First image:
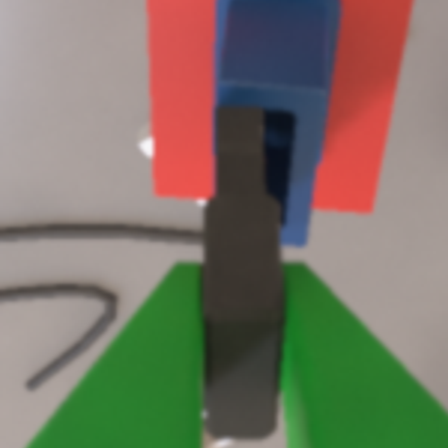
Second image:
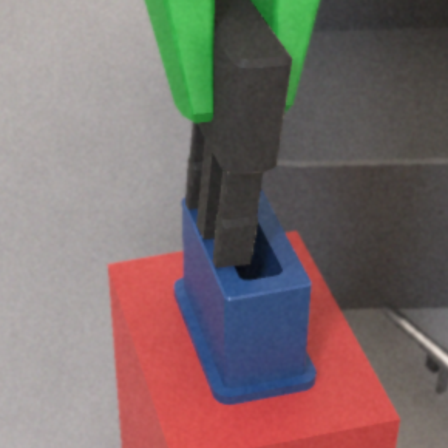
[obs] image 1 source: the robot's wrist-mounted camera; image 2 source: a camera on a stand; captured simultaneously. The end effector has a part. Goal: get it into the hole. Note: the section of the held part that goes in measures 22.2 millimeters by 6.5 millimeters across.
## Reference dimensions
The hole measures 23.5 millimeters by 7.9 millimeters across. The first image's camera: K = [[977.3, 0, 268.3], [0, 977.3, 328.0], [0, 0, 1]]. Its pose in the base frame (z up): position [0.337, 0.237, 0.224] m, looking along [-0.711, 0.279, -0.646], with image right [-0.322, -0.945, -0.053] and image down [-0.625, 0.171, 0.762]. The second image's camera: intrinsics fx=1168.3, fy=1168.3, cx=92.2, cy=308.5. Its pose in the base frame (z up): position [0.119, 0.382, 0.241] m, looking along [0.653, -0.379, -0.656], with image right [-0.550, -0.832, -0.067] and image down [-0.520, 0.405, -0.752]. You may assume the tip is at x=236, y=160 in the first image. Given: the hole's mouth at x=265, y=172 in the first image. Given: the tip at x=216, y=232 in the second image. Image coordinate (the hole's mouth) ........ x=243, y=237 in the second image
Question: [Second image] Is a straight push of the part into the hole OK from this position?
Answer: No. Tilt the part's rear end 5 degrees left, pivoting on its tip. Move the part 0.0048 m right and 0.0009 m towards the camera. Then push it straight in.
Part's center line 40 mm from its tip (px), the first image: x=242, y=376
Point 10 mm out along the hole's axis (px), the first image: x=261, y=218
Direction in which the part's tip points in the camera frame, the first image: [-0.04, -0.77, 0.64]
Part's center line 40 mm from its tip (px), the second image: x=240, y=29
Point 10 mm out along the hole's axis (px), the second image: x=244, y=192
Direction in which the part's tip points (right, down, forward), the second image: [-0.02, 0.76, 0.65]
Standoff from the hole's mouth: 0.0005 m
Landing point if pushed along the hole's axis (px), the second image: x=216, y=234
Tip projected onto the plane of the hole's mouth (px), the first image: x=237, y=158
